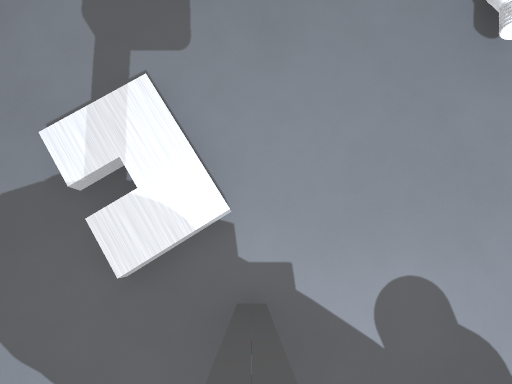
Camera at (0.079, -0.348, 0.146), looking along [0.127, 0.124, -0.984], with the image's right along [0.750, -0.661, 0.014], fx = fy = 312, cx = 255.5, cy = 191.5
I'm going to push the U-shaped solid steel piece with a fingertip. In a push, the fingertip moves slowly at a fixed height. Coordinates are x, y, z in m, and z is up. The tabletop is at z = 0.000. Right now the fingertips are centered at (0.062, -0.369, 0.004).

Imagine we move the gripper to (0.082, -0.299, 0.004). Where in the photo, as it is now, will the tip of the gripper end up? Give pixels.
(186, 162)

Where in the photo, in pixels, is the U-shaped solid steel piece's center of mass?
(139, 170)

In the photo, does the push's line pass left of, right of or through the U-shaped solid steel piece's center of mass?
Right of it

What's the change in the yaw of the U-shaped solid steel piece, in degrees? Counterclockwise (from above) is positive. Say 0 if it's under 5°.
22
